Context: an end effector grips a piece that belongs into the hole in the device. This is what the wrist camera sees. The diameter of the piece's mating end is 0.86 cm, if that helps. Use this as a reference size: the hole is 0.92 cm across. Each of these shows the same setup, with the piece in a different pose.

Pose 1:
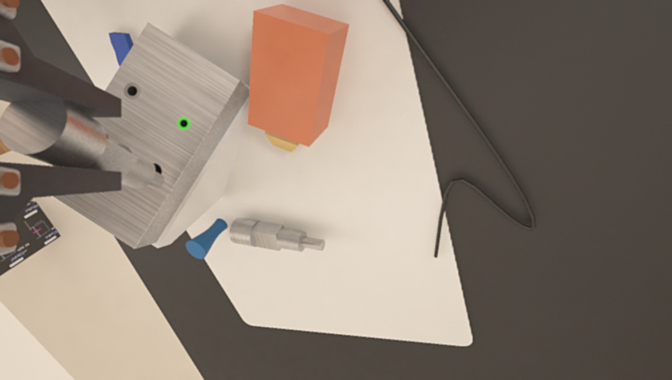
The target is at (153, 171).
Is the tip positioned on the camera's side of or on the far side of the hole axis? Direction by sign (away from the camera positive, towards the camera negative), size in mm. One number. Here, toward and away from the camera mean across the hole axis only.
-10.1
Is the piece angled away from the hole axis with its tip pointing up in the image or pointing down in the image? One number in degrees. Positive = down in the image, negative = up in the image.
12.6
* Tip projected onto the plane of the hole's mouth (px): (170, 181)
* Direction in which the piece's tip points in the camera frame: [0.00, 0.22, 0.98]

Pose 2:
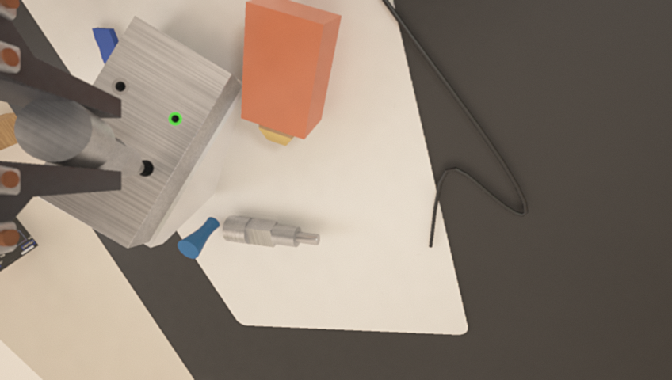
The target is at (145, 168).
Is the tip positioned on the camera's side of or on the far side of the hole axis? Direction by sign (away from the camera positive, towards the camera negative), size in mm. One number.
-0.1
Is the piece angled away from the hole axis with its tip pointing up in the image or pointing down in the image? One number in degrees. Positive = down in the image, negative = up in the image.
6.7
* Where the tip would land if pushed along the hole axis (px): (145, 168)
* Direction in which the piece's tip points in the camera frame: [-0.22, 0.10, 0.97]

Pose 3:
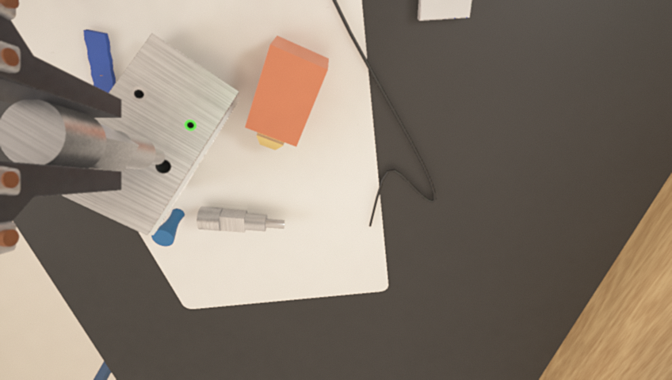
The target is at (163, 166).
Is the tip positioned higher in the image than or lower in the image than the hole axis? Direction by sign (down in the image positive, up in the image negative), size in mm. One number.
-3.8
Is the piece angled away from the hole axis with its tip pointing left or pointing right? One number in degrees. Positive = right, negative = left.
21.9
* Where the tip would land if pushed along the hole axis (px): (164, 160)
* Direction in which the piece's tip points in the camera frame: [0.00, 0.00, 1.00]

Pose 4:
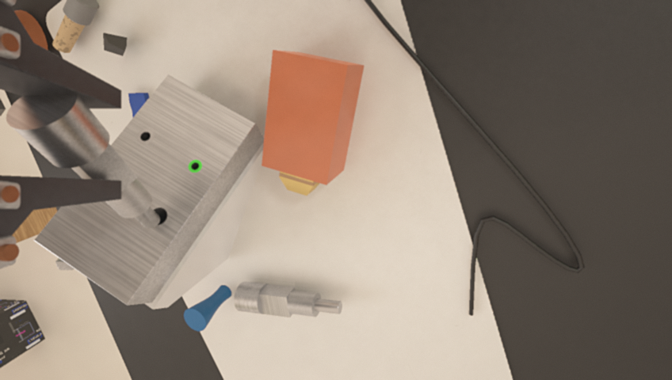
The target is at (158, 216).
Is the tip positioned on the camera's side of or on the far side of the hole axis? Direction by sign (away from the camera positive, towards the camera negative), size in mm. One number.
-1.4
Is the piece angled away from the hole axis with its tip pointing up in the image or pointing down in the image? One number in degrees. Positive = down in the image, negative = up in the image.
18.1
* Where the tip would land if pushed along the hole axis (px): (157, 223)
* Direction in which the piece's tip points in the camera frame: [0.03, 0.57, 0.82]

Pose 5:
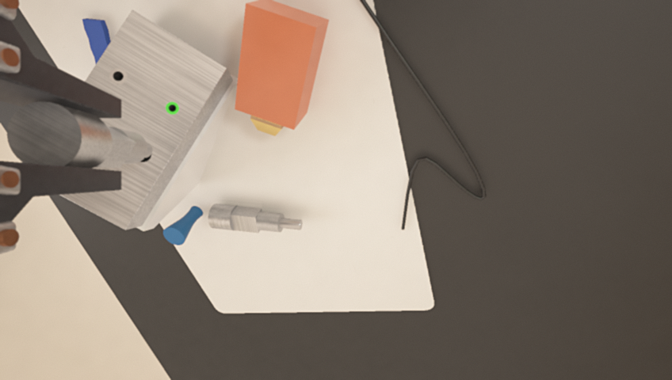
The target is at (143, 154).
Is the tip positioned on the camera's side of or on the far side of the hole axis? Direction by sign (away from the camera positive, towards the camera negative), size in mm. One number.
-9.3
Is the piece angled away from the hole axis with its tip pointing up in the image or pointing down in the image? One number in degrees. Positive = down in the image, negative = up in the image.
-3.2
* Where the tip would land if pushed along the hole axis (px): (159, 154)
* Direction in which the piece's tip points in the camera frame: [-0.14, -0.06, 0.99]

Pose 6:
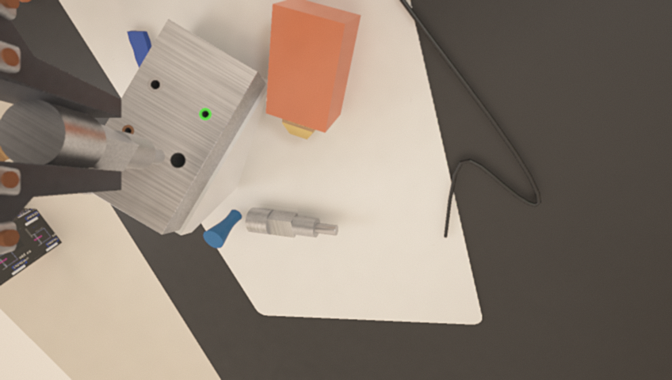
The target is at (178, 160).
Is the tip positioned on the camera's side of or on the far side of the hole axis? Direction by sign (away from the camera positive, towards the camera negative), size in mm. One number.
0.0
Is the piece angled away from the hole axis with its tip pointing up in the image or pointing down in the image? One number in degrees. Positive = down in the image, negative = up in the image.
0.0
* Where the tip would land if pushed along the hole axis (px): (178, 160)
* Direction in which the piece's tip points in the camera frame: [0.00, 0.00, 1.00]

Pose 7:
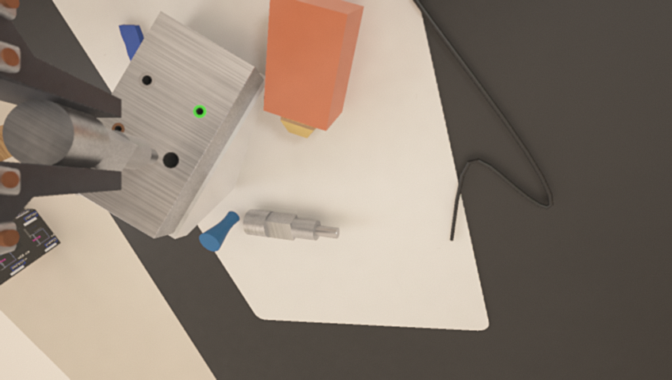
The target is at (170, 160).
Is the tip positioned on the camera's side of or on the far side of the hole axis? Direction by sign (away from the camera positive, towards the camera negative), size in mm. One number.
4.7
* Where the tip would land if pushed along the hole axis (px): (163, 158)
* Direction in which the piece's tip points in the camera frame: [-0.07, 0.00, 1.00]

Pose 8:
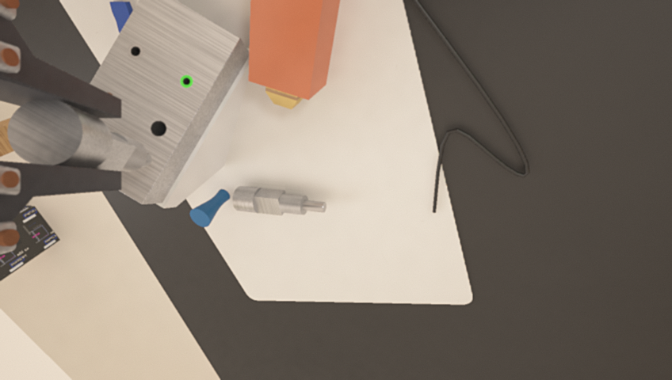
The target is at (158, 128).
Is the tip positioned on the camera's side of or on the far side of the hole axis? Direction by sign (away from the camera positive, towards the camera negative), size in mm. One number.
-7.4
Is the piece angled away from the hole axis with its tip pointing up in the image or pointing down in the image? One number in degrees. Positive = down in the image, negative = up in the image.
3.4
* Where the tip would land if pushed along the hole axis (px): (162, 162)
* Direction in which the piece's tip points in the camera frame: [-0.15, 0.03, 0.99]
